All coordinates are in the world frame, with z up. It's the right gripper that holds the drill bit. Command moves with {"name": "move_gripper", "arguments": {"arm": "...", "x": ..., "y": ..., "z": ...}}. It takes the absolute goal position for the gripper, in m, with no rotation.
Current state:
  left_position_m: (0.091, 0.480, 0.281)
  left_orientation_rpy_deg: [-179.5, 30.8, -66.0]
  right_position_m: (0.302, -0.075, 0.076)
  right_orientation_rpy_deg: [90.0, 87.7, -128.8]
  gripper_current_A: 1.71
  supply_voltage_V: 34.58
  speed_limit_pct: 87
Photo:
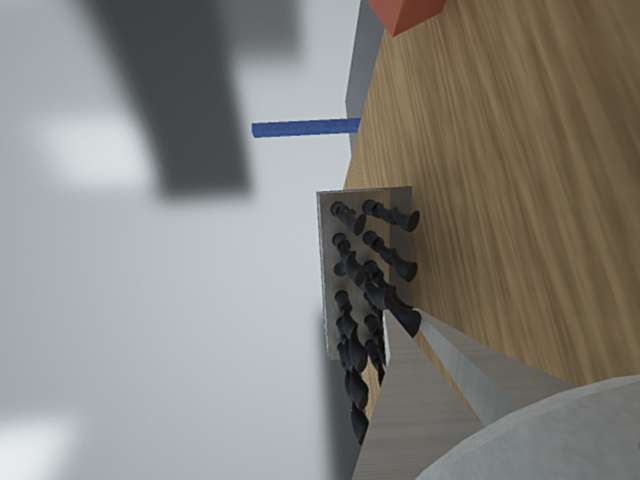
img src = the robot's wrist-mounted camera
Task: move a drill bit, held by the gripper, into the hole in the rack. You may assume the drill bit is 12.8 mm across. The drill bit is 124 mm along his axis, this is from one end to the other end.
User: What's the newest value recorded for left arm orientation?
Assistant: [-179.5, 30.8, -66.0]
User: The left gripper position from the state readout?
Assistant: (0.091, 0.480, 0.281)
